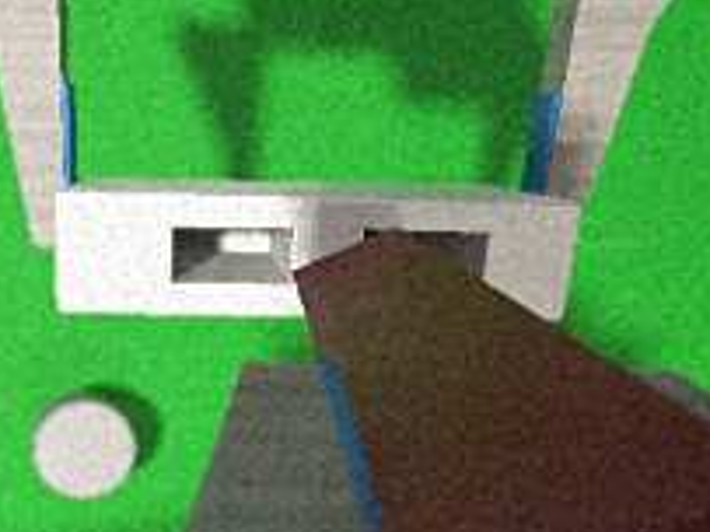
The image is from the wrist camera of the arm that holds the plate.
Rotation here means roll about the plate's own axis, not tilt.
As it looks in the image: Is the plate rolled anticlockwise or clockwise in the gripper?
Anticlockwise
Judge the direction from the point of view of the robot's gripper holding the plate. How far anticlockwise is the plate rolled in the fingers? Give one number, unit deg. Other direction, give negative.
24
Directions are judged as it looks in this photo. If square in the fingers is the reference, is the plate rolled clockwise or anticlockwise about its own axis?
Anticlockwise
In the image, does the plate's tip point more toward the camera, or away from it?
Away
